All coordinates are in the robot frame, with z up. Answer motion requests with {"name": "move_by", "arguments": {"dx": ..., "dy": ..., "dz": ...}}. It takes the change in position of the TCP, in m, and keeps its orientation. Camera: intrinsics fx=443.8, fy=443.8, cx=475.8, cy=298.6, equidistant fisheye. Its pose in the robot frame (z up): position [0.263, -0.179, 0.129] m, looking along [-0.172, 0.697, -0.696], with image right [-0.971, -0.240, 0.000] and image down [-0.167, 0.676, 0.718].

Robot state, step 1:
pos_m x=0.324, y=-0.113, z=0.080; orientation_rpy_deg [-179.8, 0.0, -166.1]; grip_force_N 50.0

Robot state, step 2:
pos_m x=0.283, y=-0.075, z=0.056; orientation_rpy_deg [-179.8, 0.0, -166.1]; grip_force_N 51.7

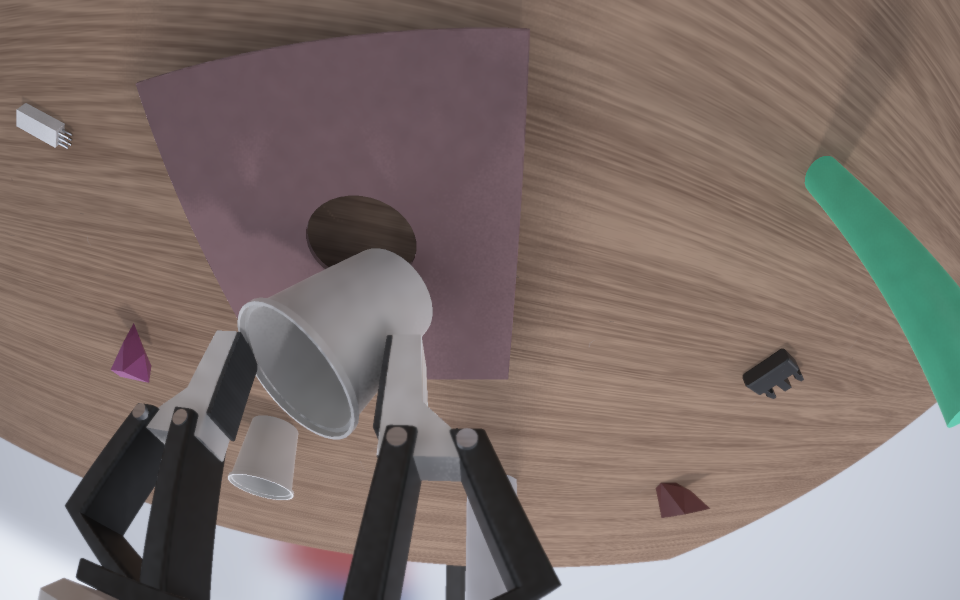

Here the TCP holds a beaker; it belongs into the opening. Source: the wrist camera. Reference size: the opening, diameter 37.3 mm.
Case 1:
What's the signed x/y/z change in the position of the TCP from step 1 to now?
x=-0.041, y=0.038, z=-0.024

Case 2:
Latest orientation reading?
[-179.8, 0.0, -166.1]

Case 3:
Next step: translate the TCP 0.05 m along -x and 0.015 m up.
{"name": "move_by", "arguments": {"dx": -0.050, "dy": 0.000, "dz": 0.015}}

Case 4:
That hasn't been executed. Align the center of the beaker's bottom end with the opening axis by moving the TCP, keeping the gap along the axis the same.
{"name": "move_by", "arguments": {"dx": 0.012, "dy": -0.013, "dz": 0.000}}
